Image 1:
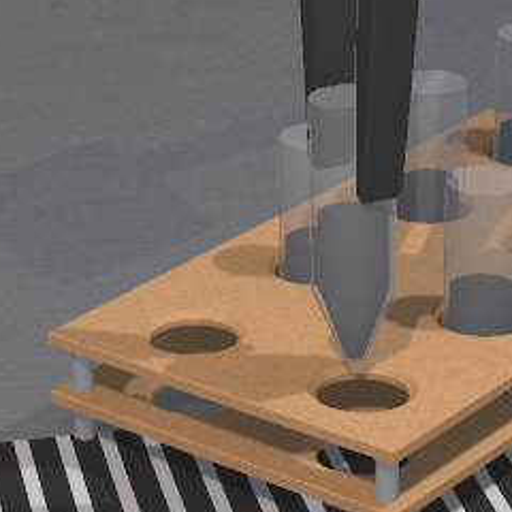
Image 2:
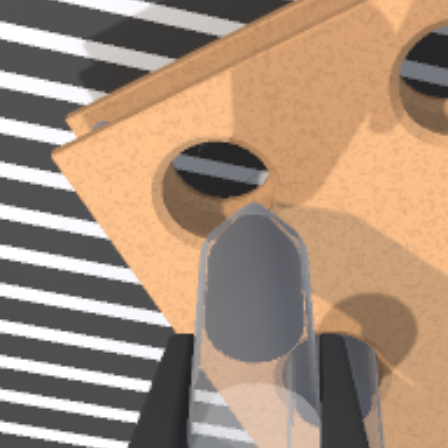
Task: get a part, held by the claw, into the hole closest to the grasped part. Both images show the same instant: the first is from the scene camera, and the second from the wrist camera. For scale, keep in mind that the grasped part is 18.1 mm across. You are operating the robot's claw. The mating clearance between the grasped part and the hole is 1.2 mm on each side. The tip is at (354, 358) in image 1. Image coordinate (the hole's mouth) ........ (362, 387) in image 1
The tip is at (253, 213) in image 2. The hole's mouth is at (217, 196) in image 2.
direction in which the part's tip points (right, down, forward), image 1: [0.05, 0.94, 0.35]
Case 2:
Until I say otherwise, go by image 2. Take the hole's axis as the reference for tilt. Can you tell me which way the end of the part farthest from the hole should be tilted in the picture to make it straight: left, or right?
Left
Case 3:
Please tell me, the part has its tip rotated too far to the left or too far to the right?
Too far to the left.
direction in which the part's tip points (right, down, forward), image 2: [-0.05, -0.56, 0.83]
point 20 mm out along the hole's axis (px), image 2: (210, 254)
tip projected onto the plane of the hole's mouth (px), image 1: (354, 374)
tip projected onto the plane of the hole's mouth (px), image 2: (254, 203)
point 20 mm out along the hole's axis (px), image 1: (363, 303)
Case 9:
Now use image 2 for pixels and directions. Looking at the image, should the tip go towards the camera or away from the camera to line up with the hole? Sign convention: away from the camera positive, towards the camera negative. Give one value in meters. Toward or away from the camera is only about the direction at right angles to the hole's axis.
-0.0007
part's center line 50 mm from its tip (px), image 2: (255, 388)
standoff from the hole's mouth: 0.0037 m
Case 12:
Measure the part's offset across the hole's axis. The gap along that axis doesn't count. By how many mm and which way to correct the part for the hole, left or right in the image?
6.7 mm left
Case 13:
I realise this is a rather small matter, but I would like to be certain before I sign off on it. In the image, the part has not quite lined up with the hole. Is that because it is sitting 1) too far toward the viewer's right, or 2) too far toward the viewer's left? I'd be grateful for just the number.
1
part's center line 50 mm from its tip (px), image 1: (351, 143)
